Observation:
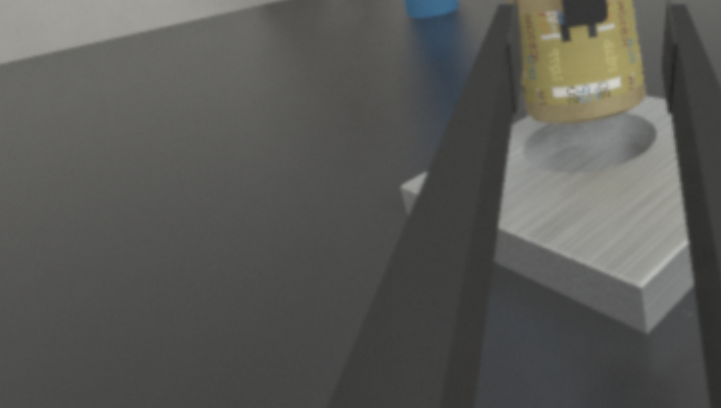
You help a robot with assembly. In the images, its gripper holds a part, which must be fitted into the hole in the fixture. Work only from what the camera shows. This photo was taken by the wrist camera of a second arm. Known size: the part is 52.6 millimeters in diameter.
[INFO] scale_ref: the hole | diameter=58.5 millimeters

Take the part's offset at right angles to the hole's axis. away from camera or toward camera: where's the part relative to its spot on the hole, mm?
away from camera, 6 mm
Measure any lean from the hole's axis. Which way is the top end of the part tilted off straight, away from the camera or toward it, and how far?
Away from the camera, 8 degrees
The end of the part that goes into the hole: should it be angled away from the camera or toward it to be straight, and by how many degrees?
Away from the camera, 8°
